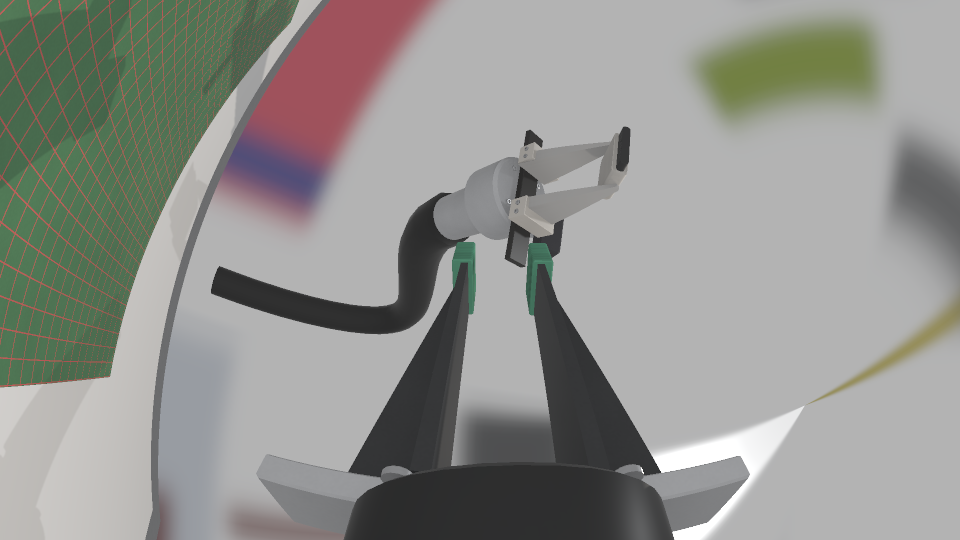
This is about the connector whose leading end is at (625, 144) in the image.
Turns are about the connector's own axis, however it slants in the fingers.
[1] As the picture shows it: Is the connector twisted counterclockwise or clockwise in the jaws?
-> Clockwise
